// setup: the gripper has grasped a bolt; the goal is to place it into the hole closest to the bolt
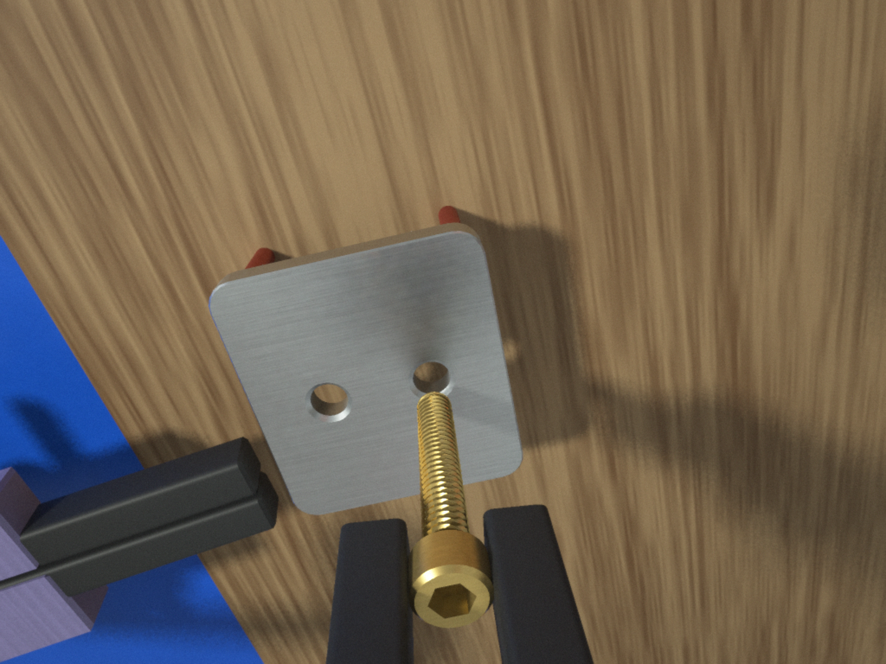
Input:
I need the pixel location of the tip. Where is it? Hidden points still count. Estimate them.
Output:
(434, 406)

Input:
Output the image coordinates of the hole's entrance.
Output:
(431, 380)

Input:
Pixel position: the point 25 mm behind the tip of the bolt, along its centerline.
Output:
(440, 476)

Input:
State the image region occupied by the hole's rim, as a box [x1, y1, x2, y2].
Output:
[413, 364, 450, 396]

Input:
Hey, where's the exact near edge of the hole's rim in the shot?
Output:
(430, 364)

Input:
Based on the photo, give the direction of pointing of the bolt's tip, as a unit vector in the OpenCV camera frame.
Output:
[-0.06, -0.41, 0.91]

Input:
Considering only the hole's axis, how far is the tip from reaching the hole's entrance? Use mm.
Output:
5.2 mm

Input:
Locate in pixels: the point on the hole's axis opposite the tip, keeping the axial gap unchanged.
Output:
(432, 392)

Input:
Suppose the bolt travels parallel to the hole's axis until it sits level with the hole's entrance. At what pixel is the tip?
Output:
(433, 393)

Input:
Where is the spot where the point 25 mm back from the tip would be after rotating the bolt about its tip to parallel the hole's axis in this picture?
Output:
(441, 480)

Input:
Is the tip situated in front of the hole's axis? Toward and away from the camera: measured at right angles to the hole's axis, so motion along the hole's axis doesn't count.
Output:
no

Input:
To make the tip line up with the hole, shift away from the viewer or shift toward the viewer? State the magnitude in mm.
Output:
3.6 mm toward

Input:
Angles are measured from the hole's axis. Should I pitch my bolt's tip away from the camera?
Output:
No.

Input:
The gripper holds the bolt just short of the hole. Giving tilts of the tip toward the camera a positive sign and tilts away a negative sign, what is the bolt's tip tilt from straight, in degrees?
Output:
-2.3°
